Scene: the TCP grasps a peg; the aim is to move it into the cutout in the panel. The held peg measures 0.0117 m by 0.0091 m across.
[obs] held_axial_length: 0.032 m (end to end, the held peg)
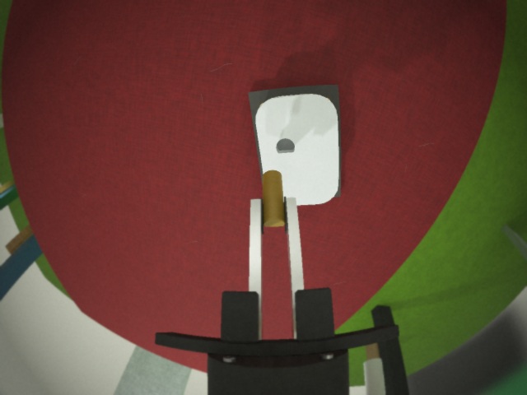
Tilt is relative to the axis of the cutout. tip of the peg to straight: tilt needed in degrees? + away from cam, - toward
+27°
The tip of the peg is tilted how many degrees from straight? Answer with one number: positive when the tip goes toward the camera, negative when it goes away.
+27°
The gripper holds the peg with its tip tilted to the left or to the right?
The tip is tilted to the left.
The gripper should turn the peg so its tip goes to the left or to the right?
So the tip goes to the right.
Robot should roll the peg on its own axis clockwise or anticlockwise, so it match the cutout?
anticlockwise
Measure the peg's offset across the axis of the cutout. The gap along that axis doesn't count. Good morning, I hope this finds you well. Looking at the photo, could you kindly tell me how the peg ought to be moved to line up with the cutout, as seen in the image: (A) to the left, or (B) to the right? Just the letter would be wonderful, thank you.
B
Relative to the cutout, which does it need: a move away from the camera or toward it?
toward
